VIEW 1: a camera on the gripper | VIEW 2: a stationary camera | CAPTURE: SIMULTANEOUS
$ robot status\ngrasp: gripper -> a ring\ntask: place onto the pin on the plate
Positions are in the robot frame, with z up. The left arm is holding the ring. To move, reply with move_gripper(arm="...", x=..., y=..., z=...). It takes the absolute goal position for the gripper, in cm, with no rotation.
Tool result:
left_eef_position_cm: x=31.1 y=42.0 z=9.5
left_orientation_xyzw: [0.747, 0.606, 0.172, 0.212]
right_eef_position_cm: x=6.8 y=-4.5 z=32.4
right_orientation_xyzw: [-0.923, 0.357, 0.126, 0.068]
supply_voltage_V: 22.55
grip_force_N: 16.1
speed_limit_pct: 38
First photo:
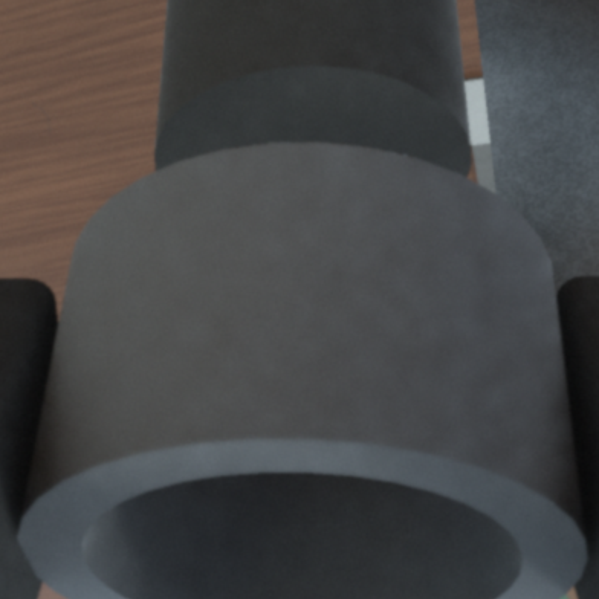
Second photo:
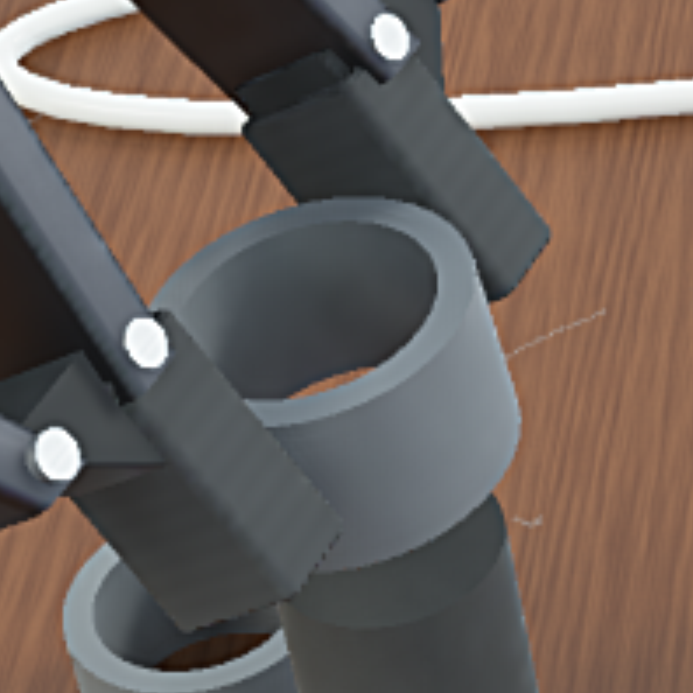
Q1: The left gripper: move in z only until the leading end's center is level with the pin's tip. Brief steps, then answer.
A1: Now at x=31.1 y=42.0 z=9.5
Move by x=0.0 y=0.0 z=-1.1
x: 31.1 + 0.0 = 31.1
y: 42.0 + 0.0 = 42.0
z: 9.5 - 1.1 = 8.4
Answer: move_gripper(arm="left", x=31.1, y=42.0, z=8.4)
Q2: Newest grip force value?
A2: 16.1 N
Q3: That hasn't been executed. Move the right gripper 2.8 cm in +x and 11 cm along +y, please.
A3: move_gripper(arm="right", x=9.6, y=6.5, z=32.4)
